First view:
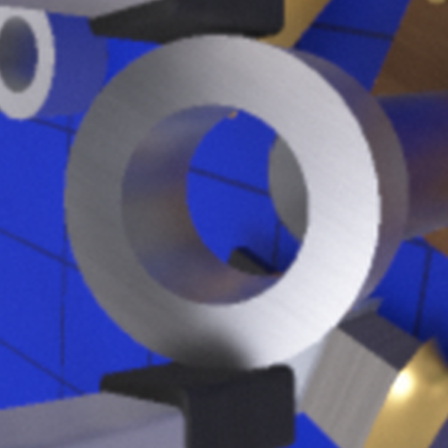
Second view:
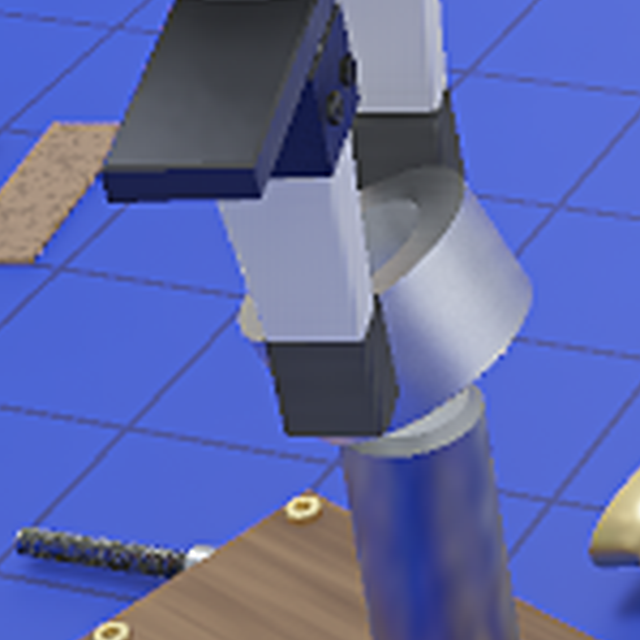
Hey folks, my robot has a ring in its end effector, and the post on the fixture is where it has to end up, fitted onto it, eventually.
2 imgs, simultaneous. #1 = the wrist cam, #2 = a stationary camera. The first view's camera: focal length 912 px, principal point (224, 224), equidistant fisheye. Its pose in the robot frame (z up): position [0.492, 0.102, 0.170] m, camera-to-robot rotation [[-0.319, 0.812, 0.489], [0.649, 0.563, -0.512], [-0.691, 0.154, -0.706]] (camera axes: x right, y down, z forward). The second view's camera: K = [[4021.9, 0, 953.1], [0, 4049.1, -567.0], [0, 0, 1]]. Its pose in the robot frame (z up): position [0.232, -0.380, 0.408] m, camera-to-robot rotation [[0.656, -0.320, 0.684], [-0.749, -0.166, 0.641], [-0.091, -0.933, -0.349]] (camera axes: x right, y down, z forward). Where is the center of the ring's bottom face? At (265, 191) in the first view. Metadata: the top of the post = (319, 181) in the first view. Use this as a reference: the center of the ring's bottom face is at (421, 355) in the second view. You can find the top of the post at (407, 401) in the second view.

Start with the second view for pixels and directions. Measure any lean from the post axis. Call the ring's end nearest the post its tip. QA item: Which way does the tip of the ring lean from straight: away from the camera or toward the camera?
The tip leans 6° toward the camera.
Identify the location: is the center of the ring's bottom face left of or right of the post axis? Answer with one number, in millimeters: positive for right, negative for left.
+3.1
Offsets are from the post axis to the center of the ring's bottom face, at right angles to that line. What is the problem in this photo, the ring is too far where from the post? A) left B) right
B
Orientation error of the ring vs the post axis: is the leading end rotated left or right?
Right
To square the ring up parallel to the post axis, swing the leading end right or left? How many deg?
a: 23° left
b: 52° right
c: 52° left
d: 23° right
a
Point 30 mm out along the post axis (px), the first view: (156, 213)
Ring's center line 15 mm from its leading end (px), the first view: (226, 202)
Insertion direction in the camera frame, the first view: [0.69, -0.15, 0.71]
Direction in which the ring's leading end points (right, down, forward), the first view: [0.36, -0.11, 0.93]
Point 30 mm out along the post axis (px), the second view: (379, 226)
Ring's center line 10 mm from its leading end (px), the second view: (386, 303)
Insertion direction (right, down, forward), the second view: [0.09, 0.93, 0.35]
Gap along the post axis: 7.7 mm
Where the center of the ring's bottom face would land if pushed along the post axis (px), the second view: (428, 399)
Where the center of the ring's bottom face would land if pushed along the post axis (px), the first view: (302, 184)
